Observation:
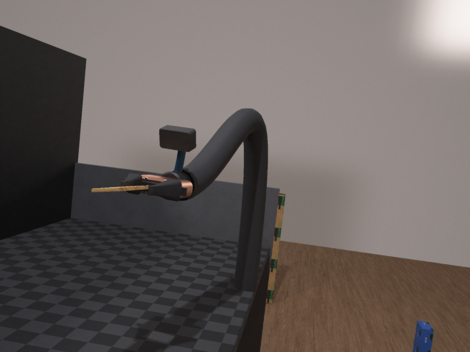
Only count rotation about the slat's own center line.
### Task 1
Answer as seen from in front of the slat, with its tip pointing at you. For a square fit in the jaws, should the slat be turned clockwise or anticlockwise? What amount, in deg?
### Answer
10.3 degrees clockwise
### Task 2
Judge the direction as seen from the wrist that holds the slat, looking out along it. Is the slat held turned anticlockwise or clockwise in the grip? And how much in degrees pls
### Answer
10.3 degrees clockwise
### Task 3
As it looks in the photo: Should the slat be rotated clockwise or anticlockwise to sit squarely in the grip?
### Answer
Clockwise
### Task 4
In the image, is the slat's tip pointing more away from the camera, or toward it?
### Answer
Toward
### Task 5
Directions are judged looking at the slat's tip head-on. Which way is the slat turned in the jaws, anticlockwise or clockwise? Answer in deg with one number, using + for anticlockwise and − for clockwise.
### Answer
10.3
